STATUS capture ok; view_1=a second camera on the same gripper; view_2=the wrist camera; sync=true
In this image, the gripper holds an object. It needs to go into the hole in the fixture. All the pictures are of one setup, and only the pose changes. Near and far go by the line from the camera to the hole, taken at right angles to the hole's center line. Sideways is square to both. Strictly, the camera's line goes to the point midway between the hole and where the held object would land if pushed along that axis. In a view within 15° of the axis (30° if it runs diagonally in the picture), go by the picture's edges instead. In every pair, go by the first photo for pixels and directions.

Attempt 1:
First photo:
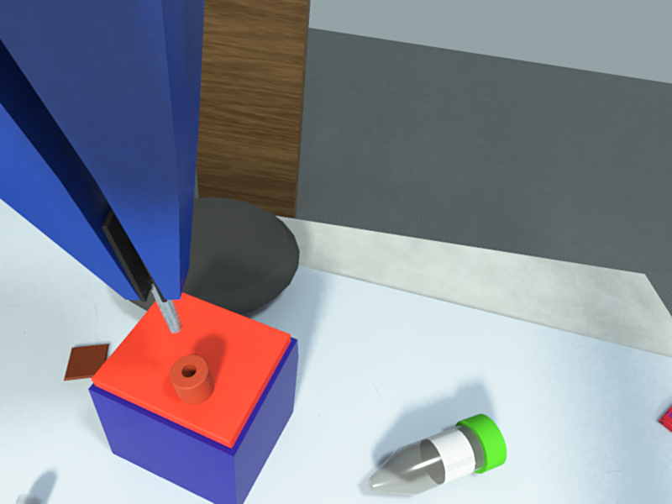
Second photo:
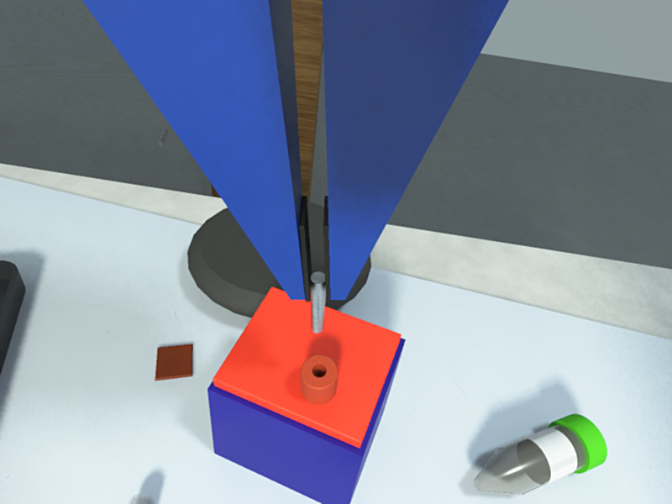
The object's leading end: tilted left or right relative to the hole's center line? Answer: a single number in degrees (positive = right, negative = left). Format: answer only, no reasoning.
0
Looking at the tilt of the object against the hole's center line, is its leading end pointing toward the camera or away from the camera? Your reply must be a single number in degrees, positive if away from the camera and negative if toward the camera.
0
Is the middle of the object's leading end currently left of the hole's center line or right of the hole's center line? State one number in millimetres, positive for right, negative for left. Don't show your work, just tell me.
2
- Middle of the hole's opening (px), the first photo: (189, 370)
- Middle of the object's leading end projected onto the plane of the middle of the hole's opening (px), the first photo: (189, 359)
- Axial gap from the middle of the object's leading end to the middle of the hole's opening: 23 mm

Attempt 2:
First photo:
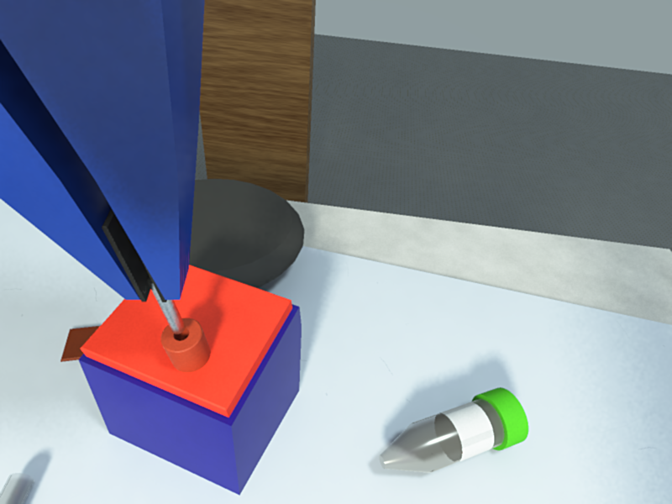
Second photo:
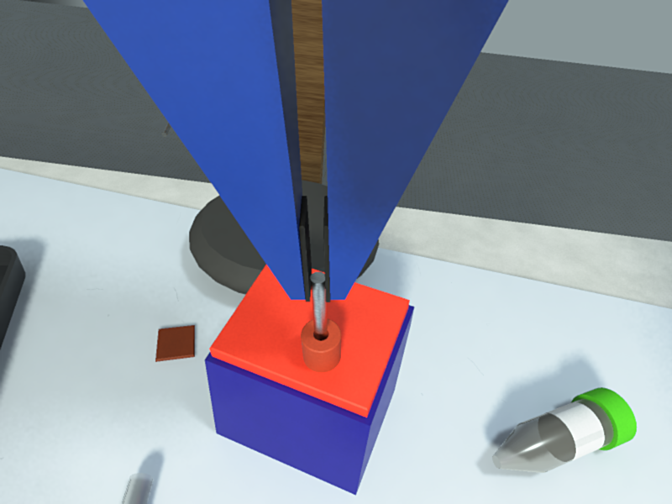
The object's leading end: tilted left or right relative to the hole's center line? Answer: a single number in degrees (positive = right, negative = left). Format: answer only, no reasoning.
0
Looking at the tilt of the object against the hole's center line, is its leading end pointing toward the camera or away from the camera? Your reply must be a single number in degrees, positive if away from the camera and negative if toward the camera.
0
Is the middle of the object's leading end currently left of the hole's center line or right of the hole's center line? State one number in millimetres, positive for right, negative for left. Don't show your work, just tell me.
0
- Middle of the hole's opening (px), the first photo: (181, 334)
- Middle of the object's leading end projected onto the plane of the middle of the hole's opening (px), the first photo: (181, 334)
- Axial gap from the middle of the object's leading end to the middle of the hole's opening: 4 mm

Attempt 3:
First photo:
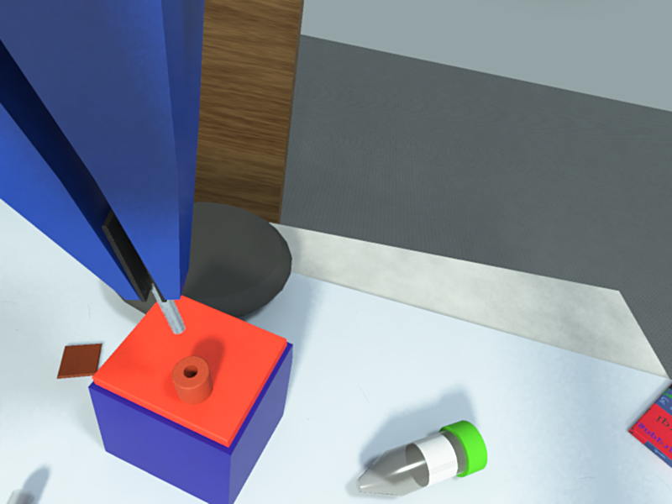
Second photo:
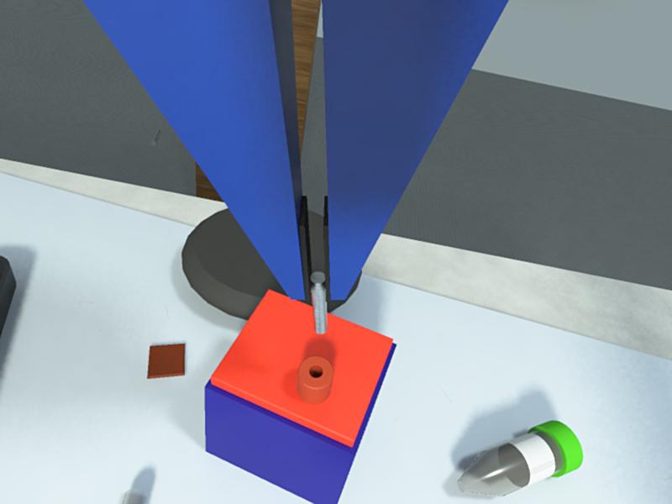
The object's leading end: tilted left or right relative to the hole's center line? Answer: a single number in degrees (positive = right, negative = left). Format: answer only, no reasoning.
5
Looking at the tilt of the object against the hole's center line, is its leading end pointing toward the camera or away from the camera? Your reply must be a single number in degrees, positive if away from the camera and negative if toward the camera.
-2
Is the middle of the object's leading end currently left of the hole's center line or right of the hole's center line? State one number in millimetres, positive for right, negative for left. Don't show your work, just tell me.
0
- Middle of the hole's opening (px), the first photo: (190, 371)
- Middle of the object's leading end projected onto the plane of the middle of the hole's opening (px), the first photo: (190, 368)
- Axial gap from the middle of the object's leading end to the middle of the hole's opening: 29 mm
